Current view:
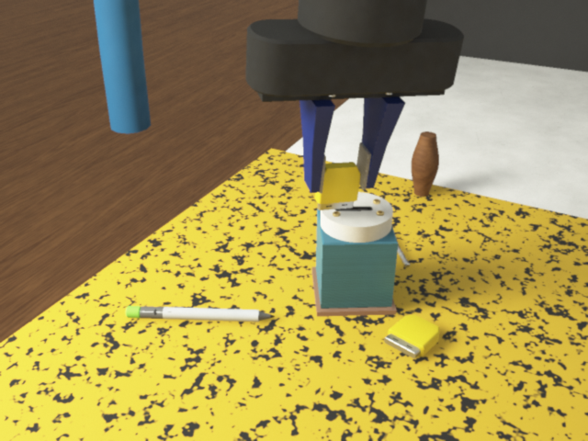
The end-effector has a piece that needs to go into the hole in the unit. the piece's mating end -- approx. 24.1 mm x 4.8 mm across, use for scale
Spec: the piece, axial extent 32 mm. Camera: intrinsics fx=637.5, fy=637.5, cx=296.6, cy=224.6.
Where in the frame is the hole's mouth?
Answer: (353, 208)

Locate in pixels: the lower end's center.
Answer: (335, 207)

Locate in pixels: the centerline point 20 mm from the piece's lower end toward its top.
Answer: (338, 181)

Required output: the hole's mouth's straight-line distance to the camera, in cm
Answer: 43.3 cm

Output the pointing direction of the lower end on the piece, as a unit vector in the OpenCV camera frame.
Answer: [-0.07, 0.83, 0.55]

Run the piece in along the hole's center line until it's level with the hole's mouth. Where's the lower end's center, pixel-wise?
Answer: (334, 215)

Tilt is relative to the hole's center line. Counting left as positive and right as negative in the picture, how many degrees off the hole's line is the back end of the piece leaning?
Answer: -4.1°

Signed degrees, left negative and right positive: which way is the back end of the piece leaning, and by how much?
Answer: +4.1°

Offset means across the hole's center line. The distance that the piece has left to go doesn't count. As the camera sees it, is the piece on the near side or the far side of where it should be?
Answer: the near side

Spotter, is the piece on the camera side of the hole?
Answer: Yes

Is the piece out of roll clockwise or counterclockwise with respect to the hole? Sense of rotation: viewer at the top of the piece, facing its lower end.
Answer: Counterclockwise

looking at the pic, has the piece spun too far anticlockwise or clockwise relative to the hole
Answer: anticlockwise
